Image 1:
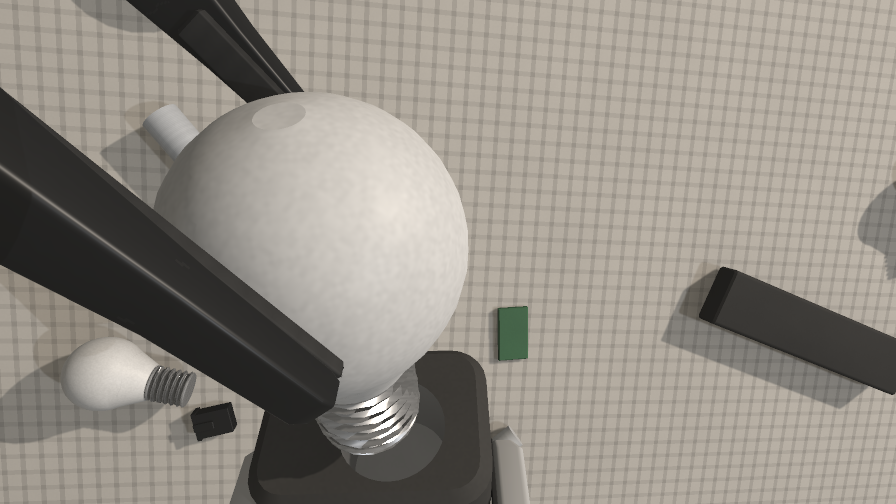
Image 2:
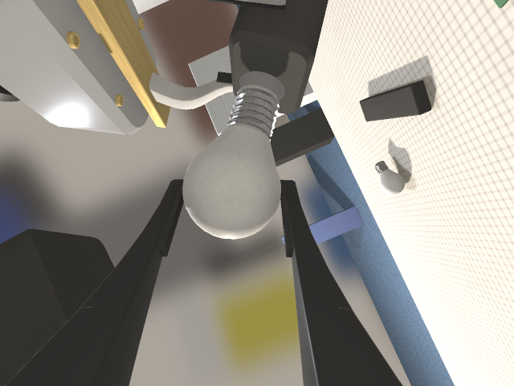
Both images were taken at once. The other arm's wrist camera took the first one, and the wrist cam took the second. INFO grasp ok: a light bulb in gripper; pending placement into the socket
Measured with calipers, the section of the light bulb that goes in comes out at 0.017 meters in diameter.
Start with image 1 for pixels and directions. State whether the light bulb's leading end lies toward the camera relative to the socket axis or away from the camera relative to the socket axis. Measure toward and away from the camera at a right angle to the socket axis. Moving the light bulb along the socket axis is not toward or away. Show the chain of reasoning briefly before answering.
Image 1: leading end at (370, 407), socket at (391, 426)
Image 2: leading end at (258, 98), socket at (262, 87)
Let g be the gap along the axis, d the offset away from image 1's camera, and s the offset to the right in image 1
s ≈ -2.6 mm
In image 1 it looks 4.0 mm out along the axis: 0.45 g + 0.89 d + 0.03 s = 4.0
In image 2 it looks 3.8 mm out along the axis: 0.82 g - 0.25 d + 0.51 s = 3.8
Solving: g = 6.6 mm, d = 1.2 mm
Final answer: Away
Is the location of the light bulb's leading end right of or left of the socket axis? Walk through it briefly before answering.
Leading end at (370, 407), socket at (391, 426)
Gap along the axis ≈ 6.6 mm
Pushed straight in, it lands at (375, 425)
Its miss has a component of 15.1 px left
Scale that way ≈ 5.89 px/mm
Offset = 15.1 / 5.89 = 2.6 mm
Final answer: Left
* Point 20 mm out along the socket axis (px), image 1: (375, 363)
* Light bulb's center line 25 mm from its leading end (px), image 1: (341, 314)
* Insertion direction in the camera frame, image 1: [0.04, 0.70, 0.71]
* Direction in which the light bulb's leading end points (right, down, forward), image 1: [0.04, 0.70, 0.71]
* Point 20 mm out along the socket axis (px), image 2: (249, 132)
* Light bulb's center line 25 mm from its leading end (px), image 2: (241, 157)
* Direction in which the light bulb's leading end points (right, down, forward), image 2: [0.25, -0.93, 0.26]
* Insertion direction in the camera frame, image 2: [0.24, -0.93, 0.26]
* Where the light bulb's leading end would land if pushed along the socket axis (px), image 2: (263, 83)
